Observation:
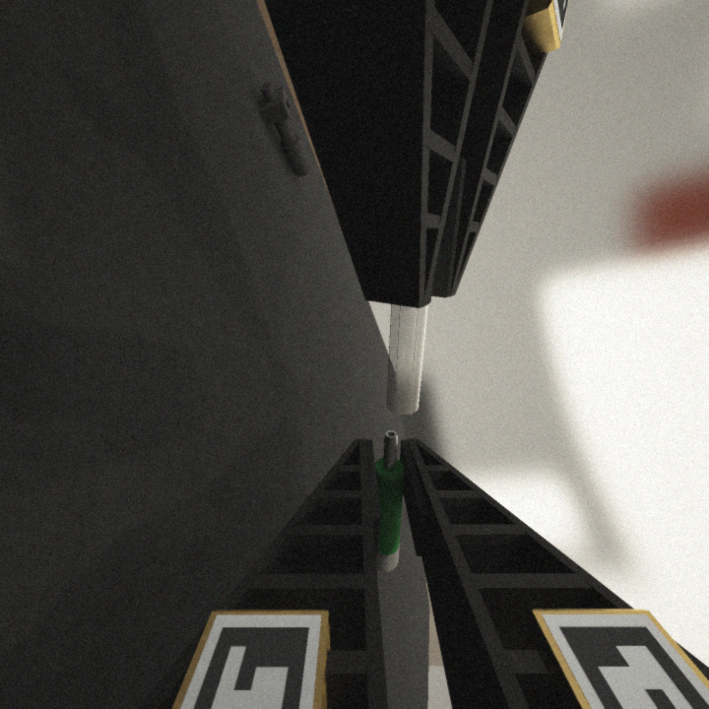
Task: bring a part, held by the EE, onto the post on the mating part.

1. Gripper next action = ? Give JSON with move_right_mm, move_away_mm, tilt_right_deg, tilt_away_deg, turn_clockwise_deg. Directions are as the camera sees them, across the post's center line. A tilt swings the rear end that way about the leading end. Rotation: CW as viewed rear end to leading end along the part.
{"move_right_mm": -2.7, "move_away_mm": -4.7, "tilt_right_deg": 0, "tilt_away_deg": 0, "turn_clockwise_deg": 0}
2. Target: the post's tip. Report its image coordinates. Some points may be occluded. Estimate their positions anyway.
(391, 433)
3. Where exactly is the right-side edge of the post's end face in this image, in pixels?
(397, 434)
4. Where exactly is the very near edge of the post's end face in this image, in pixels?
(391, 437)
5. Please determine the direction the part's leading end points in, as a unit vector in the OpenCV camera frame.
[0.00, 0.93, 0.37]
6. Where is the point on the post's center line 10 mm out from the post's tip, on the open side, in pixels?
(393, 405)
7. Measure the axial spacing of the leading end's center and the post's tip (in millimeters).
6.9
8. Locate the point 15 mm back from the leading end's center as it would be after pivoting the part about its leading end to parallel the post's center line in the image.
(405, 361)
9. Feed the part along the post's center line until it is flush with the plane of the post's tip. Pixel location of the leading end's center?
(400, 425)
